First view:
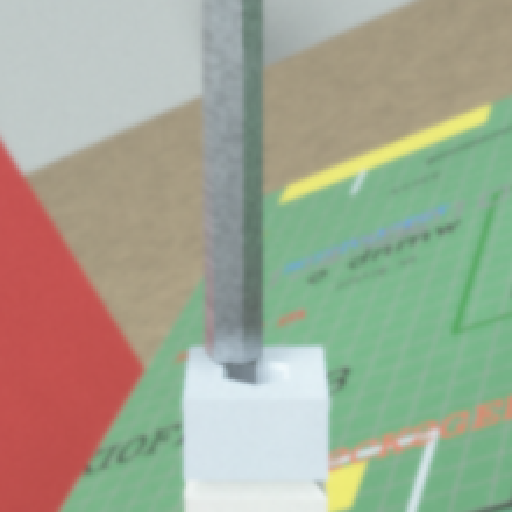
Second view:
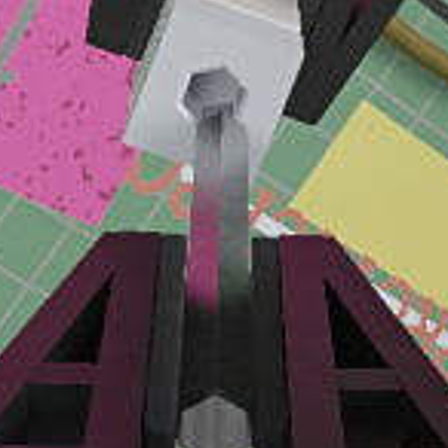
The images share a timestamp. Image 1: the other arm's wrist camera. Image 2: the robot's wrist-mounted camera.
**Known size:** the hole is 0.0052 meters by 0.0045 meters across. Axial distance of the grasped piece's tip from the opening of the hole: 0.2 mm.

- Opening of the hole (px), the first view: [255, 371]
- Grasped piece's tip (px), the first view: [233, 357]
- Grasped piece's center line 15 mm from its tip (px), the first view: [233, 177]
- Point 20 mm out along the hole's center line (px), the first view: [255, 123]
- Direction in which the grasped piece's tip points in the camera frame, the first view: [0.00, 0.96, 0.27]
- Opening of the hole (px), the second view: [212, 99]
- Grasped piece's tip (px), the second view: [221, 138]
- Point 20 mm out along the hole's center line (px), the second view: [209, 184]
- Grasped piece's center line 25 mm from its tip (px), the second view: [218, 255]
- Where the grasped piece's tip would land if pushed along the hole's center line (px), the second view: [221, 137]
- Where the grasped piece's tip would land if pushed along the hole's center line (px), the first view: [233, 359]
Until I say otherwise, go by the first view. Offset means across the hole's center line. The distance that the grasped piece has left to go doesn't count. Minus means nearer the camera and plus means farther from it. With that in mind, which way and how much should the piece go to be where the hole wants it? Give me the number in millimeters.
-2.7 mm
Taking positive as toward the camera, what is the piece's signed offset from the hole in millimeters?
-2.7 mm
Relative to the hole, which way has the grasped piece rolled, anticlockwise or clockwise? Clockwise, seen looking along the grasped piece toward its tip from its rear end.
Anticlockwise
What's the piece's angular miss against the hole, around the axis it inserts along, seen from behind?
19 degrees counterclockwise
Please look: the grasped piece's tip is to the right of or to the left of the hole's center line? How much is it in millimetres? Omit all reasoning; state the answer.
Left, 1.8 mm
